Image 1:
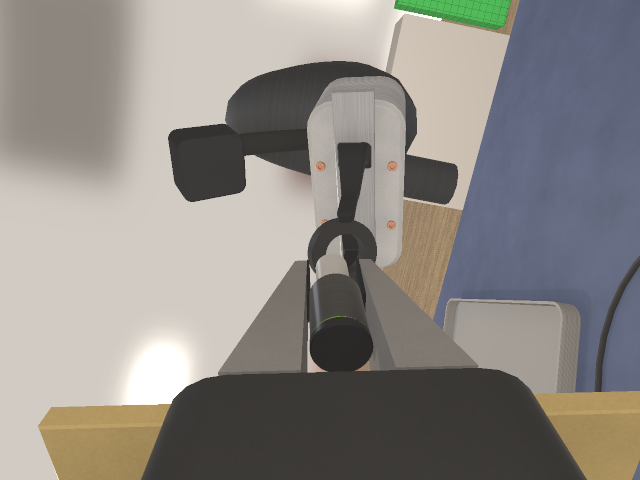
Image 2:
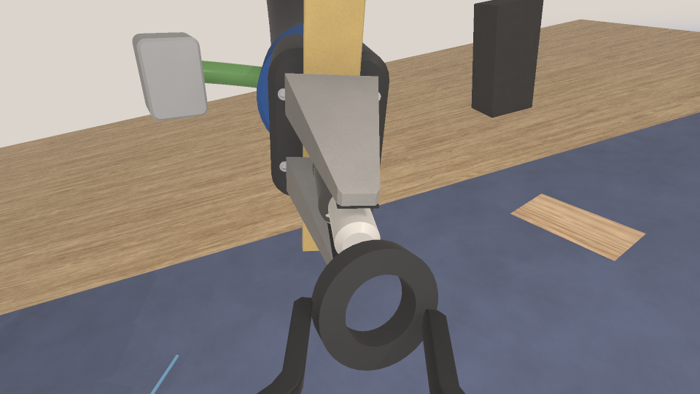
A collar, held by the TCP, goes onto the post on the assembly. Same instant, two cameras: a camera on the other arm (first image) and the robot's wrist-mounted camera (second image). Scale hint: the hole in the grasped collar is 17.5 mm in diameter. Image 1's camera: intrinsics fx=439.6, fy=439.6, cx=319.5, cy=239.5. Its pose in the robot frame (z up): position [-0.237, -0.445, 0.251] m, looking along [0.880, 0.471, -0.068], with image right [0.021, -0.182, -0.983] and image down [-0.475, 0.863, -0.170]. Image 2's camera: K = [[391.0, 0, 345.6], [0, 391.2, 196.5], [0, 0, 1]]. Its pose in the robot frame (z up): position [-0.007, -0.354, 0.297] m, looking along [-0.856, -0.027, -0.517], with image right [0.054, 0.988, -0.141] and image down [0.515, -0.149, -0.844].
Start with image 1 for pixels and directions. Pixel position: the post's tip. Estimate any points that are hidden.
(331, 265)
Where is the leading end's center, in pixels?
(345, 254)
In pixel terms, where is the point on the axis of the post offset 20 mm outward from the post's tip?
(328, 244)
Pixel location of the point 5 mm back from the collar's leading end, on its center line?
(341, 251)
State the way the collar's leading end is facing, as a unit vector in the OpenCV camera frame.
[0.30, 0.19, -0.94]
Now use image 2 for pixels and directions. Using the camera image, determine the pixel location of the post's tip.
(358, 246)
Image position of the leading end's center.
(369, 297)
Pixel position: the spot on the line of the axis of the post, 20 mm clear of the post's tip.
(373, 299)
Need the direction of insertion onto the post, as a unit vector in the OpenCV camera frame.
[-0.13, -0.47, 0.88]
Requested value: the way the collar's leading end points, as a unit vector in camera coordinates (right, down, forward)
[-0.34, -0.20, 0.92]
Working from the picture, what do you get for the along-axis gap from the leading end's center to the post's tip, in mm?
12.1 mm
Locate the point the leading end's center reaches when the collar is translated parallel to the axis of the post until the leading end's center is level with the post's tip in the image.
(361, 266)
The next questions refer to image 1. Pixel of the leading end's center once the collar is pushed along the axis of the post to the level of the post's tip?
(348, 267)
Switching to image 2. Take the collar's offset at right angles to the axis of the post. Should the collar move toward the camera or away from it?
toward
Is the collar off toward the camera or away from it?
away
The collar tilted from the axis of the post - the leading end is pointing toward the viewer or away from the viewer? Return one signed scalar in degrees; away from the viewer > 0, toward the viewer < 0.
12
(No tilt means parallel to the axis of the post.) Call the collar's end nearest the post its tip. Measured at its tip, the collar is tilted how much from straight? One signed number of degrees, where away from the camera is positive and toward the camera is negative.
+12°
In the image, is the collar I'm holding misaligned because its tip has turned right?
No
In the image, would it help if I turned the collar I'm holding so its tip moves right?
Yes
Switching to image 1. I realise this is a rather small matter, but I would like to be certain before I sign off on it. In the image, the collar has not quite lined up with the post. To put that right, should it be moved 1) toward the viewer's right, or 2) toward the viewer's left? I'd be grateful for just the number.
2
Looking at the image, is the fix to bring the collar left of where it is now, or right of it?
The fix is to bring it left.
